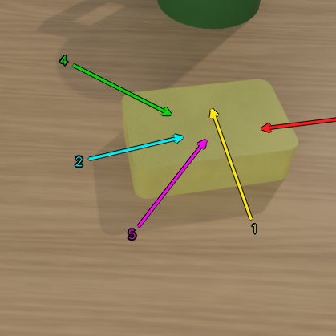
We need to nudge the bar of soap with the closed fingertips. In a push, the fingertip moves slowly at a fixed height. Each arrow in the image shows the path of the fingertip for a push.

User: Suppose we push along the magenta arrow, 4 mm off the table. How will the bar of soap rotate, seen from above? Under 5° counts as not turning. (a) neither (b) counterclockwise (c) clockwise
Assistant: c
